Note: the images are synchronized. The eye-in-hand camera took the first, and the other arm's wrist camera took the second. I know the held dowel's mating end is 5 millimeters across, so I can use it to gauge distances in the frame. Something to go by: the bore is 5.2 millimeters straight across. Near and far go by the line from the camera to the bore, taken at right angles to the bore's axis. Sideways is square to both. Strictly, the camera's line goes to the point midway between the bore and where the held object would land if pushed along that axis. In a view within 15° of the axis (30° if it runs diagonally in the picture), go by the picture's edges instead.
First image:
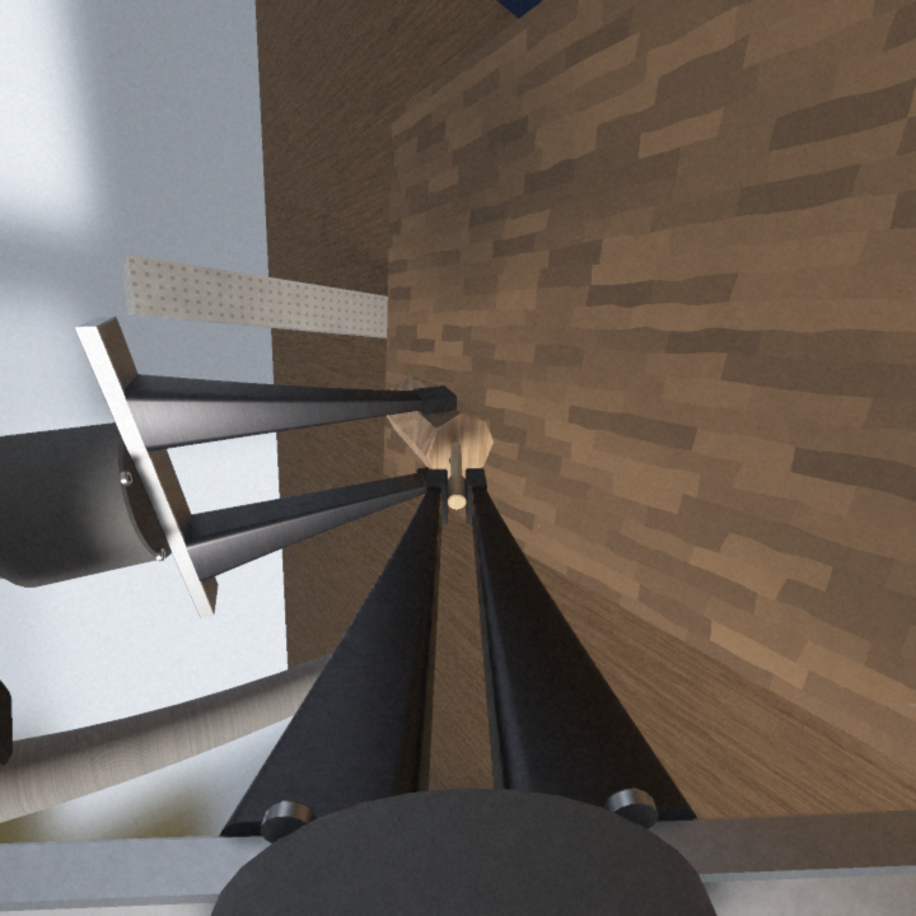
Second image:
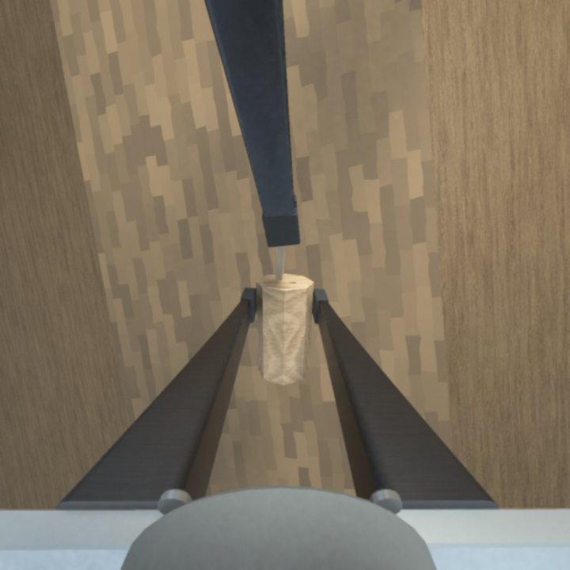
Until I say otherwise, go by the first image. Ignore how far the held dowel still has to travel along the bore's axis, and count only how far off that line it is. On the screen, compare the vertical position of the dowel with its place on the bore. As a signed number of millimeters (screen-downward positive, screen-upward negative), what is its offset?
-5.6 mm
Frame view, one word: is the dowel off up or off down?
up
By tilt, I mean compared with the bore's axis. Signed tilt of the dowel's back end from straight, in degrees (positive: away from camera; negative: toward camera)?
-15°
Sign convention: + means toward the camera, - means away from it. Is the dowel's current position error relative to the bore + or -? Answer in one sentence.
The error is +.
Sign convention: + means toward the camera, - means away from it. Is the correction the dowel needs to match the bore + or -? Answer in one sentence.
The correction is -.
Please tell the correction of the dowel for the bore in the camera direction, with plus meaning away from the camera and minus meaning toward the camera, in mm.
+6.3 mm
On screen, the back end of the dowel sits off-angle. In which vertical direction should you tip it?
Up
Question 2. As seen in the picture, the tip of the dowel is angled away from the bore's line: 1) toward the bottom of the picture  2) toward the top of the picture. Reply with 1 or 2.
2
